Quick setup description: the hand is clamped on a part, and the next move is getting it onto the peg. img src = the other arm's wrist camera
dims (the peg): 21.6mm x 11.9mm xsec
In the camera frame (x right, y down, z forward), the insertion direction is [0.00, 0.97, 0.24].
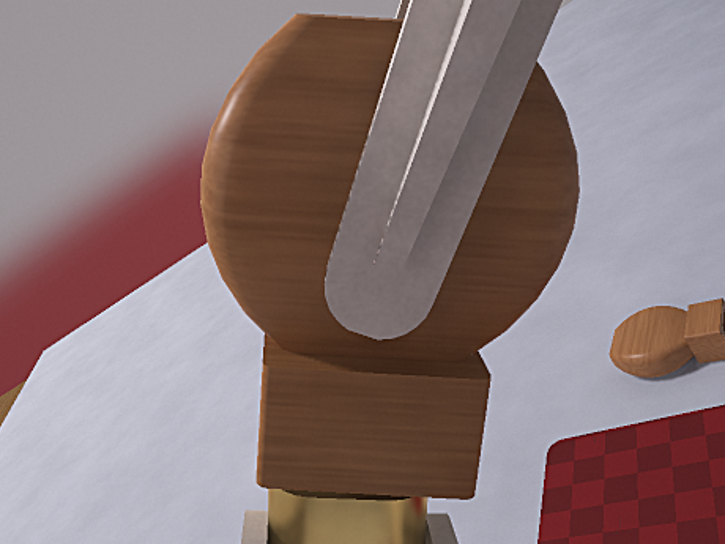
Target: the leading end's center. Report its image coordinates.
(359, 454)

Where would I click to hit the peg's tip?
(347, 471)

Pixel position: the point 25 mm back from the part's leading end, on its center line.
(376, 275)

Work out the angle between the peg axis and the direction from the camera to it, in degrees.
56

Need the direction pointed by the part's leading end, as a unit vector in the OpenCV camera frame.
[-0.06, 0.97, 0.25]

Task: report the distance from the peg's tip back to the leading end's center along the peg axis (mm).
4

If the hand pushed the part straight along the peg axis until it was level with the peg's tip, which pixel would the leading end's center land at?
(359, 479)

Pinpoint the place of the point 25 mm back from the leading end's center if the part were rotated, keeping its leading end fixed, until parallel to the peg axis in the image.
(365, 274)

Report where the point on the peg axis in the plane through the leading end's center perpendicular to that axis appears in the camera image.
(348, 446)

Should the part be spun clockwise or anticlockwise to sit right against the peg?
clockwise

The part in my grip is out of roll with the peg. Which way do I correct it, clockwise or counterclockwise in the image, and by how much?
Clockwise, by 3°.

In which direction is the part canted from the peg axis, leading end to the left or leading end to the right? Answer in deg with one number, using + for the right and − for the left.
-3

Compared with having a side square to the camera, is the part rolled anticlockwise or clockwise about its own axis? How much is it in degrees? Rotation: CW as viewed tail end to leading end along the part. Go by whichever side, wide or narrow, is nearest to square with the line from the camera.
8 degrees anticlockwise

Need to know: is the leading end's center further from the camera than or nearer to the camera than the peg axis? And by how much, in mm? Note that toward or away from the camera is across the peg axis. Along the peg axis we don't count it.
2 mm nearer

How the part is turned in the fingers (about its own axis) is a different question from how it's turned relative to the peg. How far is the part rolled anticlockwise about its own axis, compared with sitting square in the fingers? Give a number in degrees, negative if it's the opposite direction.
5
